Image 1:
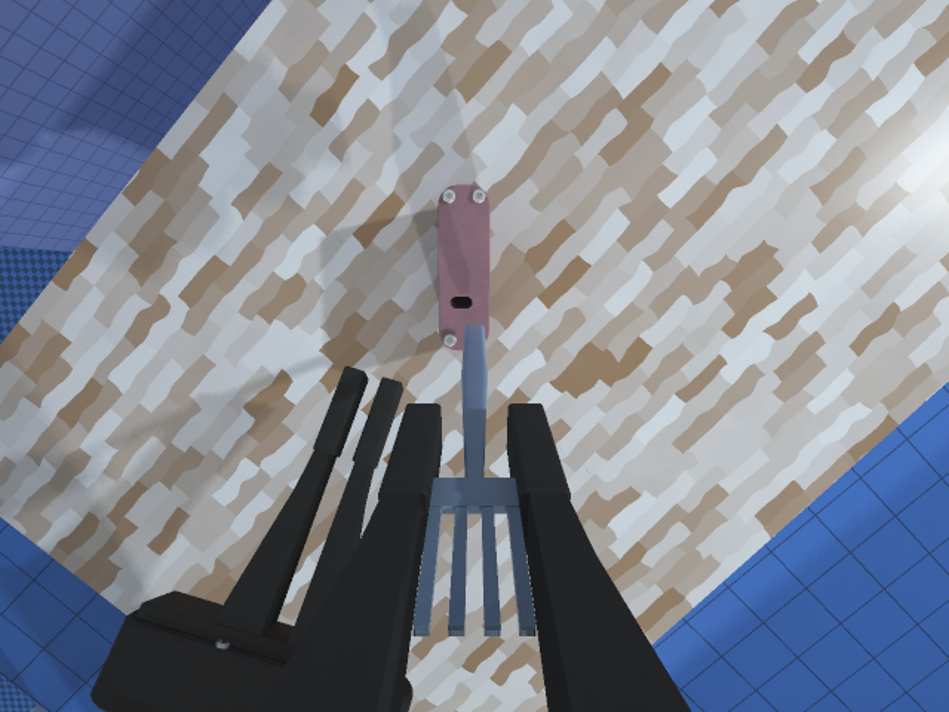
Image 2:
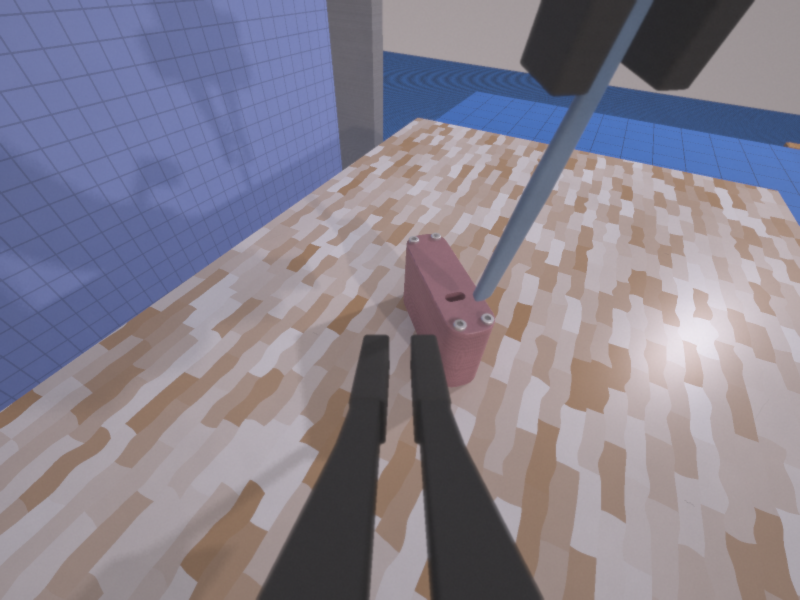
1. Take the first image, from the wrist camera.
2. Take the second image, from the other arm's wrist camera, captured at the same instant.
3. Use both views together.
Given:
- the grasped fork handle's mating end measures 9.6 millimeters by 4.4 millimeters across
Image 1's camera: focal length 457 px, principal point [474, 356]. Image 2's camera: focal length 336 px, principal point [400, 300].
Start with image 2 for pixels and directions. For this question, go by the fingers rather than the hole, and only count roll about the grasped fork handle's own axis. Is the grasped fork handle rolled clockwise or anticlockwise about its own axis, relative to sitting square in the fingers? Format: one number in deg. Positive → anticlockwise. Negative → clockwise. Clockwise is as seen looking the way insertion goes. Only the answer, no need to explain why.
0
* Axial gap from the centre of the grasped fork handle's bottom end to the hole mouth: 8 mm
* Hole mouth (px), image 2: [455, 296]
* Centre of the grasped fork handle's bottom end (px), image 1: [474, 326]
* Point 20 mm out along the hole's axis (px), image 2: [461, 267]
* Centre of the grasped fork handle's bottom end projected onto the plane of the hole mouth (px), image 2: [476, 310]
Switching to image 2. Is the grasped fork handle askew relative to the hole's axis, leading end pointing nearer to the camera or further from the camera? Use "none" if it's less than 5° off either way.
Further
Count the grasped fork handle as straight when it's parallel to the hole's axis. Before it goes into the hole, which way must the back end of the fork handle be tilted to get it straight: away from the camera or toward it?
The back end must be tilted 9° away from the camera.
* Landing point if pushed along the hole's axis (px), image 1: [474, 325]
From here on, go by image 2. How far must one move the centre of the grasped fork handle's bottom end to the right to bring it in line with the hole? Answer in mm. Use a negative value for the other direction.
-12
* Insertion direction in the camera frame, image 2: [-0.03, 0.69, 0.72]
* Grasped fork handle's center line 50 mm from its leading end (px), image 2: [521, 221]
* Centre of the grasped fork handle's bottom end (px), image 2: [479, 298]
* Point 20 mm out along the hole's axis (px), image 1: [459, 304]
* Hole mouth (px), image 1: [461, 302]
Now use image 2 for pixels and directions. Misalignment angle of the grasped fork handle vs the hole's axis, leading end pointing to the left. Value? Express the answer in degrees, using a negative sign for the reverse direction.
+7
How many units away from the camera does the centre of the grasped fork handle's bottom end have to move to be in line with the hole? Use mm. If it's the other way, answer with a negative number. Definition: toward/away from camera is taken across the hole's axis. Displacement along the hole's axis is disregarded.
+6
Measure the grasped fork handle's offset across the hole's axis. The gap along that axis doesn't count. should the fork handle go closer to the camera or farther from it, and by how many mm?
farther from the camera, 6 mm
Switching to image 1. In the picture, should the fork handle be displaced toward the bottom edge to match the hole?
No
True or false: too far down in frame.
True
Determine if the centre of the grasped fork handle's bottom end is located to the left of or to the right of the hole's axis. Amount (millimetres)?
Right, 7 mm
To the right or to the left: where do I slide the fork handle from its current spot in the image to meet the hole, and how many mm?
To the left, 7 mm
